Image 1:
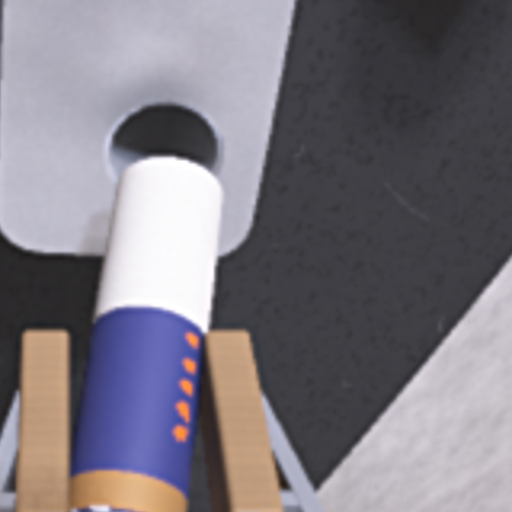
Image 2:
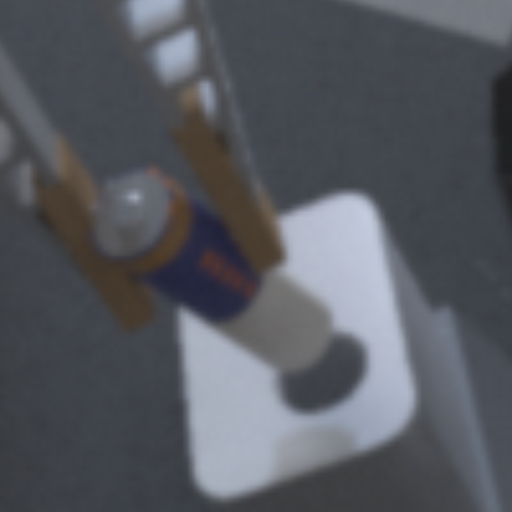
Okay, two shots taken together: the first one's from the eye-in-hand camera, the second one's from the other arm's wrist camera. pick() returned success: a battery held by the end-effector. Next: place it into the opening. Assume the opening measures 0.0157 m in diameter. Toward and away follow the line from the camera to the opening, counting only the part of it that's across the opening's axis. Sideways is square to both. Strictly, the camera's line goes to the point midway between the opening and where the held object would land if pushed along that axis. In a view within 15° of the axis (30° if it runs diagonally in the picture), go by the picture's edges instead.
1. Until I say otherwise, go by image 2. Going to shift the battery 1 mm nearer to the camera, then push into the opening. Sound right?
No. Swing the battery's rear end 13 deg to the right and 15 deg further from the camera, pivoting on its tip. Then make that move, and slide it straight in.
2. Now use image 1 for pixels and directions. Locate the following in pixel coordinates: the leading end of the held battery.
[169, 190]
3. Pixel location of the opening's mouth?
[164, 154]
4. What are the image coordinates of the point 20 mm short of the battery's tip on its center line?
[152, 314]
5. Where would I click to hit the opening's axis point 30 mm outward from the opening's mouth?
[182, 286]
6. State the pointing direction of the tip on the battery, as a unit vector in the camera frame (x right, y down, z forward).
[0.16, -0.85, 0.50]
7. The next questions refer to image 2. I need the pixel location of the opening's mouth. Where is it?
[320, 372]
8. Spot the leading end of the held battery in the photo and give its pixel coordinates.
[295, 330]
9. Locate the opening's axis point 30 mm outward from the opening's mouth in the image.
[246, 253]
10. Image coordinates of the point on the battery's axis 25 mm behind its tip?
[218, 276]
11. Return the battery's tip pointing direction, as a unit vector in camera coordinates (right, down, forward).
[0.50, 0.41, 0.76]
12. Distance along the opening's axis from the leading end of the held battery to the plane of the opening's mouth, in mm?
10 mm
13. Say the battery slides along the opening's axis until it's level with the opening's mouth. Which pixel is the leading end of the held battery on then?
[319, 369]
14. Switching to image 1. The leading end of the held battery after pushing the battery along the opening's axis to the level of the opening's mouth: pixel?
[164, 150]
